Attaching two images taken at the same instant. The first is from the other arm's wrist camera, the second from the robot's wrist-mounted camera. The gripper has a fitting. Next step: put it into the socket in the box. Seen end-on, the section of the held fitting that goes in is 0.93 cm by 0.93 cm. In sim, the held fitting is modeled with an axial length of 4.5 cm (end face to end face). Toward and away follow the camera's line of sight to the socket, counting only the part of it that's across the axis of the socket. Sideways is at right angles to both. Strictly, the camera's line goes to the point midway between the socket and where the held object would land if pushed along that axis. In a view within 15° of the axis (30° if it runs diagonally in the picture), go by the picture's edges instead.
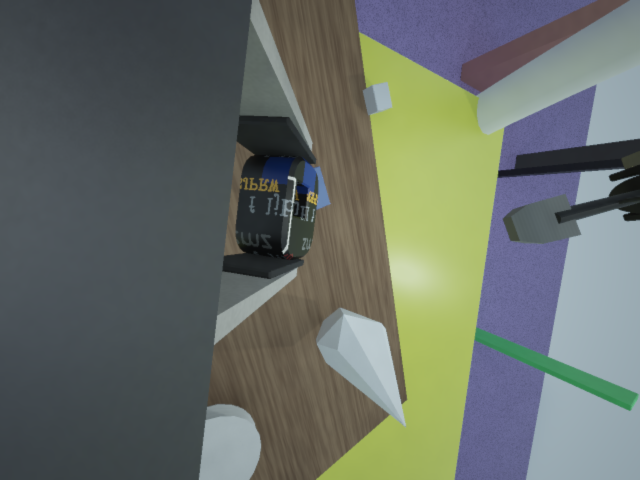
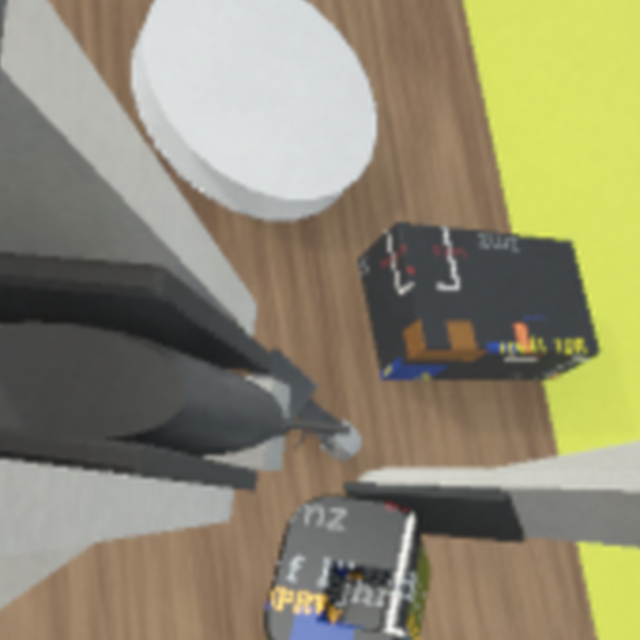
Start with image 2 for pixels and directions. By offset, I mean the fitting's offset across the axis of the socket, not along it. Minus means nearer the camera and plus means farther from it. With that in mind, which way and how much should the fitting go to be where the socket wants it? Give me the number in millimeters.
-3 mm
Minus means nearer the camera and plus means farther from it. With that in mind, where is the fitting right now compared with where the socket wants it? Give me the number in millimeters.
+3 mm
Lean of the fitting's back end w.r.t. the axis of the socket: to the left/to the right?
Left
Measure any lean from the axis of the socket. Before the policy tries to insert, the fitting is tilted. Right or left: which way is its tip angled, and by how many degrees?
Right, 13 degrees
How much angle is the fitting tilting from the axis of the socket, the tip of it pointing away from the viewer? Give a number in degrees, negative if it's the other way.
+20
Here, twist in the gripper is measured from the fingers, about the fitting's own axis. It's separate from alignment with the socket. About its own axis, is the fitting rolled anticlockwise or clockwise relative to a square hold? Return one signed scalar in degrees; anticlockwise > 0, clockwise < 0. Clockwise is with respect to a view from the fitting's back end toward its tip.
0
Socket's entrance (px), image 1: (302, 201)
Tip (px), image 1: (510, 229)
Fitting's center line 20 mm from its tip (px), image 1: (616, 201)
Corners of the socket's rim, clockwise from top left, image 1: (297, 180), (309, 188), (306, 218), (293, 215)
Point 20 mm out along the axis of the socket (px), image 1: (368, 206)
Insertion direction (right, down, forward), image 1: [-0.95, -0.13, 0.30]
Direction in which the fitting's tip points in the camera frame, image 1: [-0.90, 0.29, 0.33]
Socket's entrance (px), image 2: (354, 596)
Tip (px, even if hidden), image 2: (255, 426)
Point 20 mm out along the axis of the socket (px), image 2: (329, 553)
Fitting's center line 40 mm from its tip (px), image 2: (87, 389)
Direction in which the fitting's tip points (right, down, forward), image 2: [0.26, -0.03, 0.97]
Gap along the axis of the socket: 55 mm
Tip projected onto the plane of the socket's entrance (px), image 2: (347, 581)
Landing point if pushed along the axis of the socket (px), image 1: (303, 209)
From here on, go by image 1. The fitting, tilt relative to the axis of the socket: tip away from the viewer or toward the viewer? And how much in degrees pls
0°
